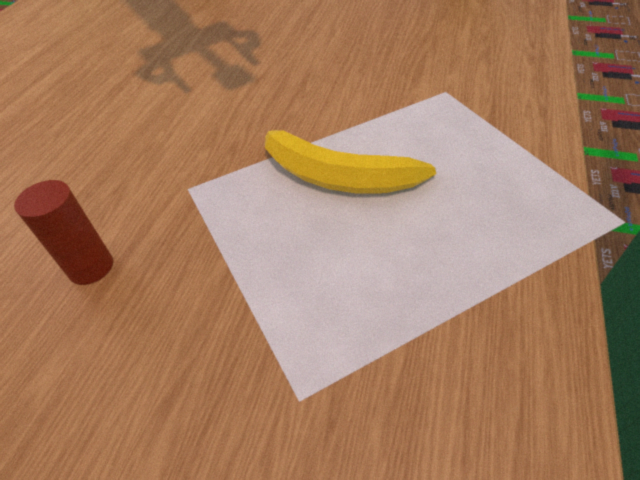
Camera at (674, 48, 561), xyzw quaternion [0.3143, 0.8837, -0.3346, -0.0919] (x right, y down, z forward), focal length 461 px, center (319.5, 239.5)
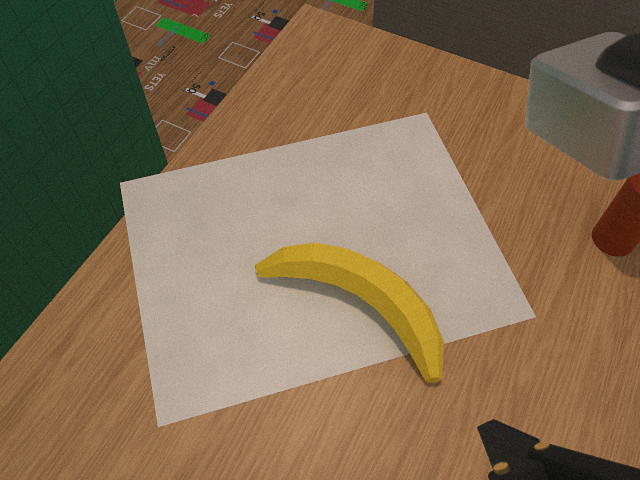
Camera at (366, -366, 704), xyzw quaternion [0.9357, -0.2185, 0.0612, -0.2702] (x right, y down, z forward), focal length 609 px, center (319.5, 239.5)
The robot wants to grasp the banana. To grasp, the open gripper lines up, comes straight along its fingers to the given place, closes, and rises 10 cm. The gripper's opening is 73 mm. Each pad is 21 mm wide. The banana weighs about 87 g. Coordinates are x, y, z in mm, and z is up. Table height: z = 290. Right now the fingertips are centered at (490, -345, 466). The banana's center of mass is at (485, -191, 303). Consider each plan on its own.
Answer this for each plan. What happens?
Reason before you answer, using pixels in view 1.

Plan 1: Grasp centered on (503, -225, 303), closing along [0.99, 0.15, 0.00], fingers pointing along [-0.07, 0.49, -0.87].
Open fingertips: (264, 175) and (324, 134)
Their height above the table: 13 mm
Way in: clear.
The fingers overlap it by 19 mm from their tips.
Width at the pads: 31 mm
Once gripped, the pads press on it head-on.
Weight: about 87 g
Center of mass: (336, 164)
The pads can hold that.
Answer: It's held firmly, and lifts cleanly.

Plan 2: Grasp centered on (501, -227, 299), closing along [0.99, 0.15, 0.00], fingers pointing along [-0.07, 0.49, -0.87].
Open fingertips: (265, 177) and (324, 136)
Their height above the table: 9 mm
Way in: clear.
The fingers overlap it by 23 mm from their tips.
Width at the pads: 32 mm
Once gripped, the pads press on it head-on.
Weight: about 87 g
Center of mass: (336, 164)
The pads can hold that.
Answer: It's held firmly, and lifts cleanly.

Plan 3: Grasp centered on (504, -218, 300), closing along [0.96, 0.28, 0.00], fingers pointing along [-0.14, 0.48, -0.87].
Open fingertips: (273, 185) and (323, 139)
Their height above the table: 10 mm
Way in: clear.
The fingers overlap it by 24 mm from their tips.
Width at the pads: 34 mm
Once gripped, the pads press on it head-on.
Weight: about 87 g
Center of mass: (336, 164)
The pads can hold that.
Answer: It's held firmly, and lifts cleanly.
